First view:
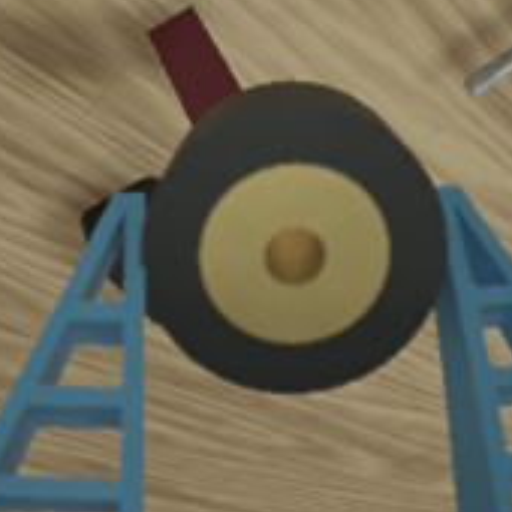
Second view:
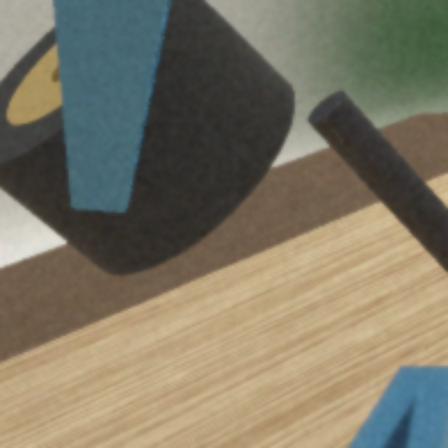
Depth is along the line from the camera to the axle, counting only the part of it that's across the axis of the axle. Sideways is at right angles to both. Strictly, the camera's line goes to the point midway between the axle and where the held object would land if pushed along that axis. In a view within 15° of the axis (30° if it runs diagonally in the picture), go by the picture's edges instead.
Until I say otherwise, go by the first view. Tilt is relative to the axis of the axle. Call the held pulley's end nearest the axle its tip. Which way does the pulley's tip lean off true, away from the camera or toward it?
Away
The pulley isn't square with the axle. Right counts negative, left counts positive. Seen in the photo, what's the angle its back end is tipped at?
5°
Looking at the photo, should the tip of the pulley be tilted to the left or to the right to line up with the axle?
To the left.
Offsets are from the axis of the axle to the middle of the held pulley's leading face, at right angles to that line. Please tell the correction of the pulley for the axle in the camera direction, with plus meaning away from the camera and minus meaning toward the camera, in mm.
+16 mm
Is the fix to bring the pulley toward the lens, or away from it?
Away from the lens, 16 mm.
